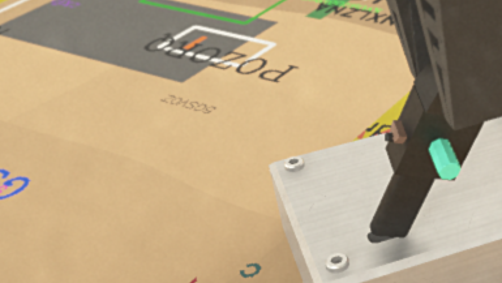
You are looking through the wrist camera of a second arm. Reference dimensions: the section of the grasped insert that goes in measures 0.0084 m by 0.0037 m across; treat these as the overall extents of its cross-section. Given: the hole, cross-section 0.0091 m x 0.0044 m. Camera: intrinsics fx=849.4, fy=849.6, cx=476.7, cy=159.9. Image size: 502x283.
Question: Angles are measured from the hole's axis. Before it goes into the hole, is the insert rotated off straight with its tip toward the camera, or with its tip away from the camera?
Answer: It's rotated with its tip away from the camera.

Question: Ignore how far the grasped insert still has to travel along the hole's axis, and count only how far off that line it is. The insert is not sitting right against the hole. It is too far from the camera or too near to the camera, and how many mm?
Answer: Too near to the camera, by 2 mm.

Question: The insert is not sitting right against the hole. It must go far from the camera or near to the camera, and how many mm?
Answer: Far from the camera, by 2 mm.

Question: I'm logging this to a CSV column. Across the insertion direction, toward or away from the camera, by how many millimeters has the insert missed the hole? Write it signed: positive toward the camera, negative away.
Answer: 2

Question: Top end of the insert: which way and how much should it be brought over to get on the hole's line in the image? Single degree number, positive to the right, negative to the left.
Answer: -25°
